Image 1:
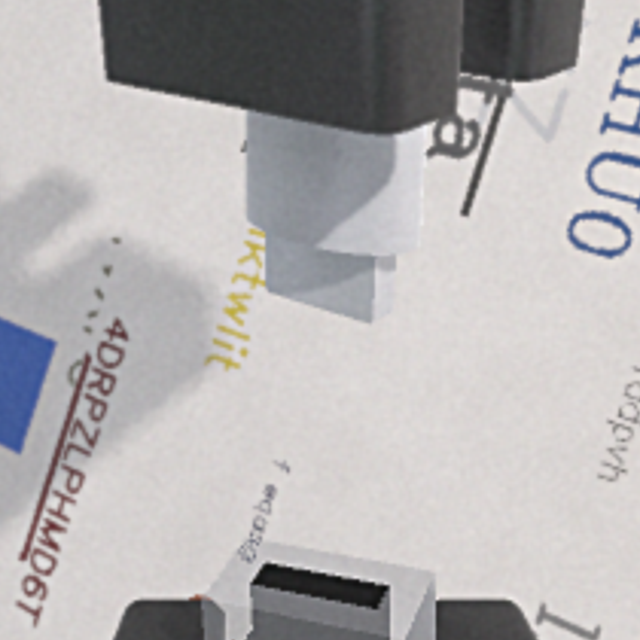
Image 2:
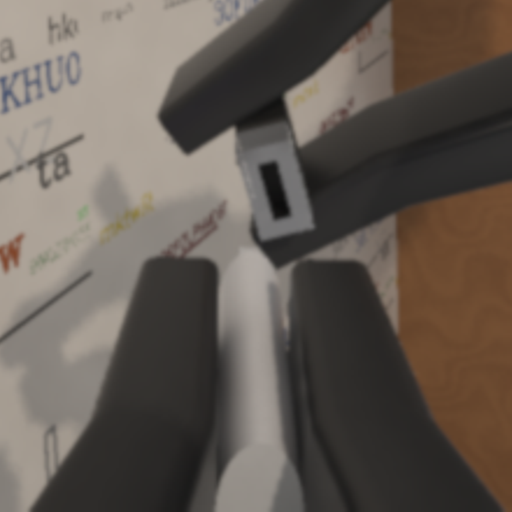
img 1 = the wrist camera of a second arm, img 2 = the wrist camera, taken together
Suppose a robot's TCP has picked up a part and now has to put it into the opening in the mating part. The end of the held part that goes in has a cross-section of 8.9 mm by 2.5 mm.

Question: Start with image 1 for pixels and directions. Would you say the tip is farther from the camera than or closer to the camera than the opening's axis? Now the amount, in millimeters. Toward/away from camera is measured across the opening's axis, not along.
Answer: 4.4 mm farther
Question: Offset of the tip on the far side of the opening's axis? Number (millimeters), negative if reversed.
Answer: +4.4
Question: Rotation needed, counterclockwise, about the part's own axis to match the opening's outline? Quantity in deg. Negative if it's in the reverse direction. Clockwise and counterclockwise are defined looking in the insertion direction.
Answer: +16
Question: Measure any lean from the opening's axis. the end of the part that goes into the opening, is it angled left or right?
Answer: left
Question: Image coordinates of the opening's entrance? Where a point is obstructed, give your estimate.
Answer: (319, 585)
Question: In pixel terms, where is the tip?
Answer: (327, 302)
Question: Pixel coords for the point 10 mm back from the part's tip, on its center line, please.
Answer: (331, 160)
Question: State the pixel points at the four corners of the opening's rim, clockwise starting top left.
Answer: (265, 562), (389, 585), (377, 609), (249, 584)
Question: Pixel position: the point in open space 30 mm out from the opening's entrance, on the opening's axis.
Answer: (303, 163)
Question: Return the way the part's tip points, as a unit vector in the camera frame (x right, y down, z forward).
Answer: [-0.01, 0.94, 0.34]
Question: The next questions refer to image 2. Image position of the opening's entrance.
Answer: (275, 191)
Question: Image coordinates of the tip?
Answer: (248, 279)
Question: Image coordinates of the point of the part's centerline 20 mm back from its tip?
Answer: (253, 384)
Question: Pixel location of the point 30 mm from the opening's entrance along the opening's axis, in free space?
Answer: (289, 324)
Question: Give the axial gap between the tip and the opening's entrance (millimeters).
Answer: 19.1
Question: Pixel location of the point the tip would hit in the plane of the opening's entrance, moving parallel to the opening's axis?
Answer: (245, 200)
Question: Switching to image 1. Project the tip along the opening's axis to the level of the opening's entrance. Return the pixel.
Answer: (335, 548)
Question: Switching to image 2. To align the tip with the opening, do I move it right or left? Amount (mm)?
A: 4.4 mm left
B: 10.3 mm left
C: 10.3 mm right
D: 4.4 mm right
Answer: D
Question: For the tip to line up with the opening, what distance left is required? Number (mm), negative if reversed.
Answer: -4.4
